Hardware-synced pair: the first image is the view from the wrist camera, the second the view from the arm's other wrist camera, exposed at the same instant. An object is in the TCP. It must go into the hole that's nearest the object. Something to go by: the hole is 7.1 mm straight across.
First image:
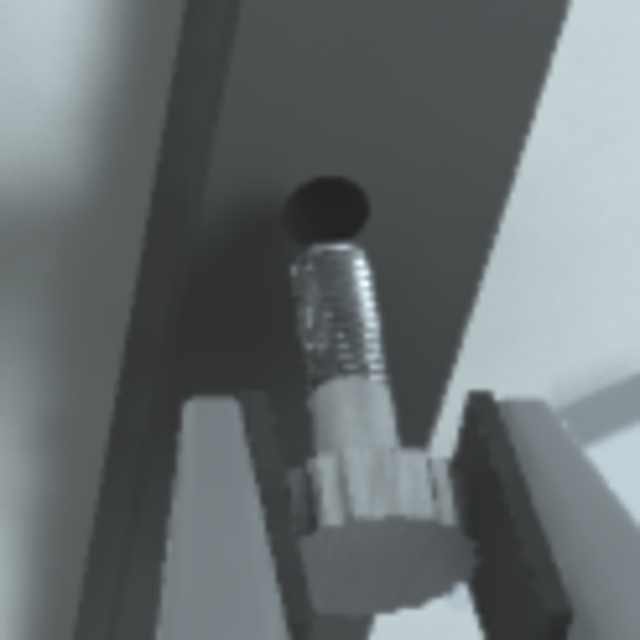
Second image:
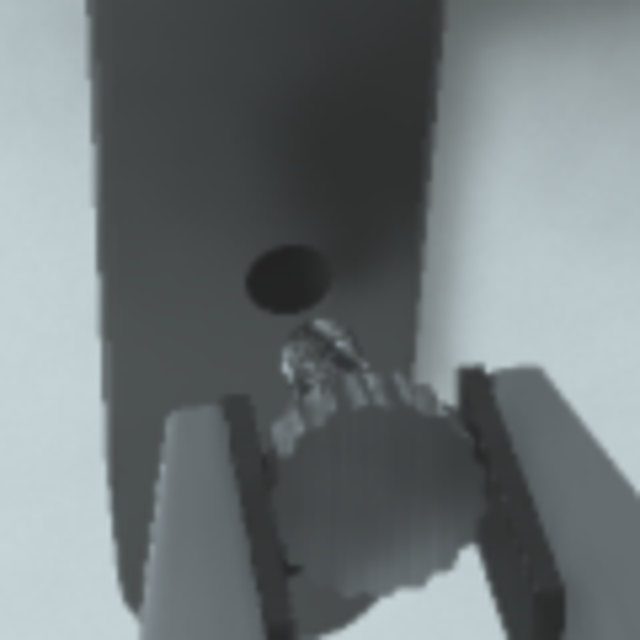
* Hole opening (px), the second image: (289, 280)
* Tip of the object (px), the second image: (319, 352)
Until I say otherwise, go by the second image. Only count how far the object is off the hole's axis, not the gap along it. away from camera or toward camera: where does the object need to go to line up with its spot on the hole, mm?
toward camera, 1.0 mm
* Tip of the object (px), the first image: (330, 266)
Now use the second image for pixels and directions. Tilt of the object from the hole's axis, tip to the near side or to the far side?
Far side
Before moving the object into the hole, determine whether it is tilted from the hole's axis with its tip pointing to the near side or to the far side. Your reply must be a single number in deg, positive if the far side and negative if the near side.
+16
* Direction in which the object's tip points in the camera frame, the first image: [-0.01, -0.81, 0.59]
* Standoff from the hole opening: 8.8 mm
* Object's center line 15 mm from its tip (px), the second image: (349, 430)
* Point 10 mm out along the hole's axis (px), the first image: (346, 284)
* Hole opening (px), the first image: (325, 213)
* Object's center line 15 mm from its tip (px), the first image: (354, 427)
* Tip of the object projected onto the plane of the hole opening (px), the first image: (313, 204)
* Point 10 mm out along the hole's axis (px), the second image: (307, 355)
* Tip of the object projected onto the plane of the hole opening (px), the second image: (303, 286)
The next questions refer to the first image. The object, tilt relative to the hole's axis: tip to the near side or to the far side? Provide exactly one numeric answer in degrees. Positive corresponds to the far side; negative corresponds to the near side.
-15
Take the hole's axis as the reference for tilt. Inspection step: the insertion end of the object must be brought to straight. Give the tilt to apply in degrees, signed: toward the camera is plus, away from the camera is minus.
-15°
